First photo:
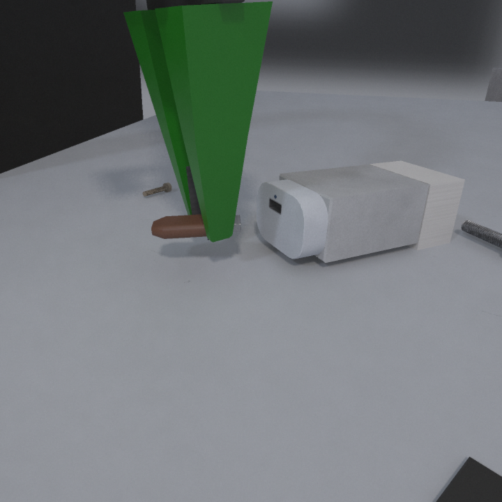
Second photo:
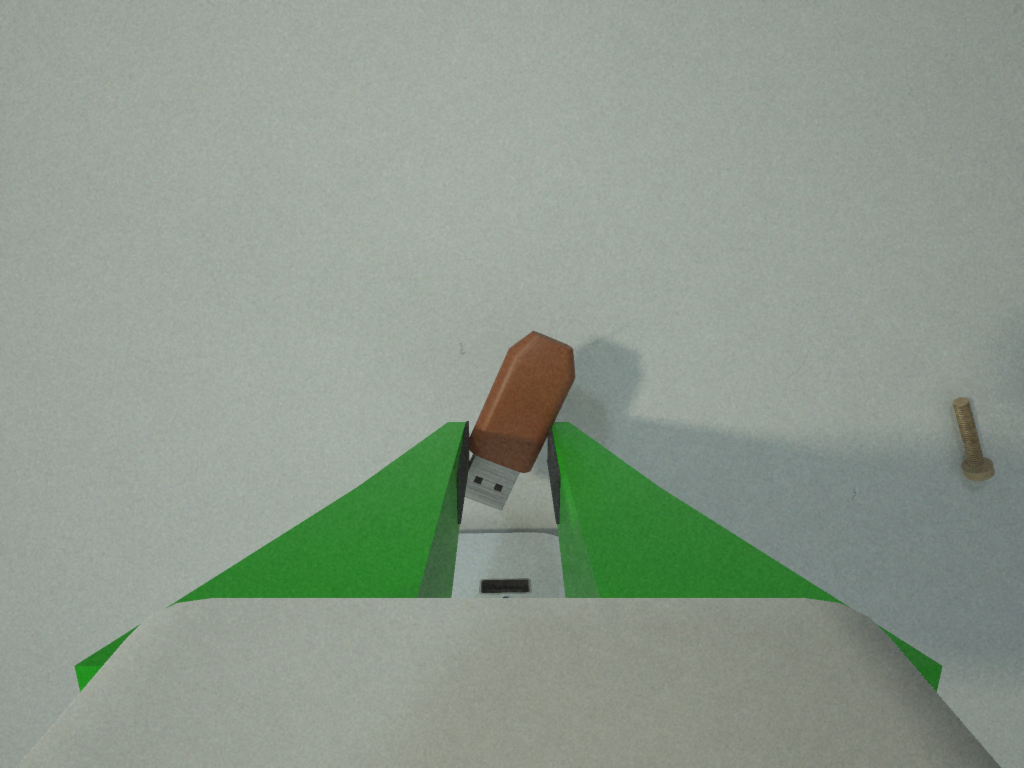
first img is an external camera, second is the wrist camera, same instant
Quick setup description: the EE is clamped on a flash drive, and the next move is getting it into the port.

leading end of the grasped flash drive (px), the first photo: [240, 223]
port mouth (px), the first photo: [275, 206]
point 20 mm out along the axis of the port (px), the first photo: [242, 210]
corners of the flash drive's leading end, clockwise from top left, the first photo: [239, 214], [240, 223], [241, 231], [240, 222]
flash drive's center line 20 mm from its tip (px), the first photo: [201, 225]
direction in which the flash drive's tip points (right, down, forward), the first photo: [1.00, -0.06, 0.05]
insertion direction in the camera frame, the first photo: [0.89, -0.16, 0.43]
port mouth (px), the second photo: [505, 586]
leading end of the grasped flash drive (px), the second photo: [479, 498]
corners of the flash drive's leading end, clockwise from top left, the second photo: [458, 486], [501, 502], [501, 511], [457, 494]
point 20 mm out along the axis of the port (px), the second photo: [504, 521]
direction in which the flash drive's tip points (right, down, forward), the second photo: [-0.39, 0.88, 0.27]
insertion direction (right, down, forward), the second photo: [0.00, 0.93, 0.38]
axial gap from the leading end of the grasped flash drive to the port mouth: 23.9 mm
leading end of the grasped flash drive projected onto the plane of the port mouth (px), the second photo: [481, 576]
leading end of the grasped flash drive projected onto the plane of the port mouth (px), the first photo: [280, 217]
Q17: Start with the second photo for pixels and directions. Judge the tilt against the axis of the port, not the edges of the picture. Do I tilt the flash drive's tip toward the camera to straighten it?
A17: No.
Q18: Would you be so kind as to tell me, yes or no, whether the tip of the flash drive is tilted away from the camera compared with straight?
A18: No
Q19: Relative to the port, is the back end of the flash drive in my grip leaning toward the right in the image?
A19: Yes
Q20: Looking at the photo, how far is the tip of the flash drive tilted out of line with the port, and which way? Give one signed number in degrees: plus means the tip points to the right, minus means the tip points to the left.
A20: -24°
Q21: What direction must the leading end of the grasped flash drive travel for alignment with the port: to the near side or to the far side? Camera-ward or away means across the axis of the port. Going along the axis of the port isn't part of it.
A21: near side
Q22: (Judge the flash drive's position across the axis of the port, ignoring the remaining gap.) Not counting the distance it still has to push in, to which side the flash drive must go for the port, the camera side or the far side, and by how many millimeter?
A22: To the camera side, 4.2 mm.
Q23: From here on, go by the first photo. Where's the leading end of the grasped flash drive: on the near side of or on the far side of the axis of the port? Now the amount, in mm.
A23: near side, 4.2 mm
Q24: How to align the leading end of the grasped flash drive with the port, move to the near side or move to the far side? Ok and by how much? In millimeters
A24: far side, 4.2 mm
